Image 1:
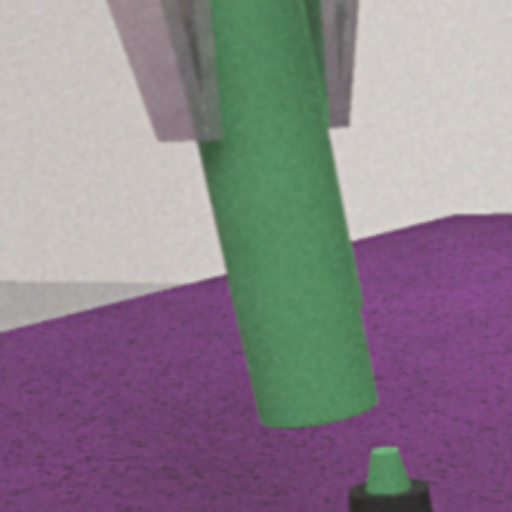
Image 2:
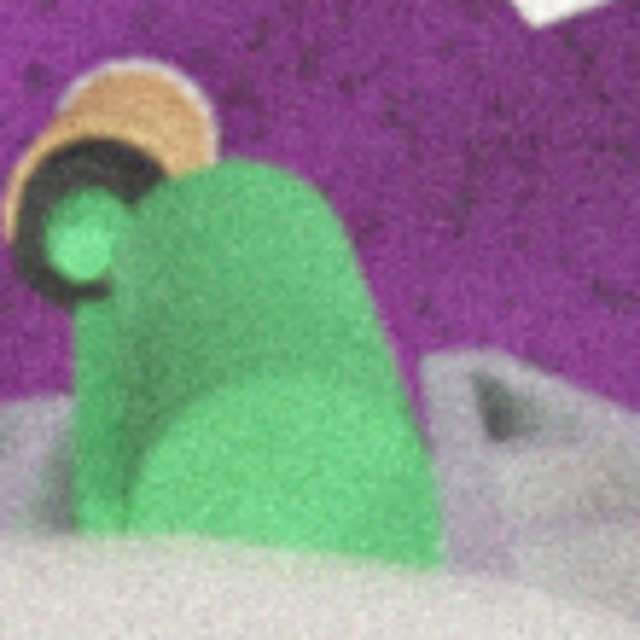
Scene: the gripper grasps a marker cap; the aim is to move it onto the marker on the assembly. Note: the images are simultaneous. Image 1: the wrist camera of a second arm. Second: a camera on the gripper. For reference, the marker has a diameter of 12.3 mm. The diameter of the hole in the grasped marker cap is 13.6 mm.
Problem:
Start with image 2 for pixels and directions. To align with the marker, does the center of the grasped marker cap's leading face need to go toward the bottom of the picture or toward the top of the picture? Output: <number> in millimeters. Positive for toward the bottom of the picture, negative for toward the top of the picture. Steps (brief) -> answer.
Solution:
Leading end at x=232, y=276, marker at x=84, y=248
Gap along the axis ≈ 7.5 mm
Pushed straight on, it lands at x=236, y=258
Its miss has a component of 9.5 px toward the bottom of the picture
Scale that way ≈ 14.7 px/mm
Offset = 9.5 / 14.7 = 0.6 mm
=> -0.6
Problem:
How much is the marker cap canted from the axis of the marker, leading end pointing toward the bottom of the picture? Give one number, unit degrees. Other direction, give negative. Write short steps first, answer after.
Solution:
Leading end at x=232, y=276
50 mm back along its center line: x=279, y=495
If it were straight, that would be at x=202, y=444
The difference has a component of 52.8 px toward the bottom of the picture
At about 19.65 px/mm, that's 52.8 / 19.65 = 2.7 mm
Its back end leans asin(2.7 / 50) = 3° that way, so its leading end points toward the top of the picture
=> -3
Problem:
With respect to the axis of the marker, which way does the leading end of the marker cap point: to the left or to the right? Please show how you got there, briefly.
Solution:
Leading end at x=232, y=276
50 mm back along its center line: x=279, y=495
If it were straight, that would be at x=202, y=444
The difference has a component of 77.2 px to the right
At about 19.93 px/mm, that's 77.2 / 19.93 = 3.9 mm
Its back end leans asin(3.9 / 50) = 4° that way, so its leading end points to the left
=> Left
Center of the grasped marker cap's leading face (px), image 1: x=319, y=412
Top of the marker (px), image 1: x=384, y=450
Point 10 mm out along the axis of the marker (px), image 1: x=377, y=379
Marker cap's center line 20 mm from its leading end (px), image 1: x=287, y=260
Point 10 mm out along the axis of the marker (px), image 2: x=73, y=273
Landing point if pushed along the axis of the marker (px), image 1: x=326, y=467
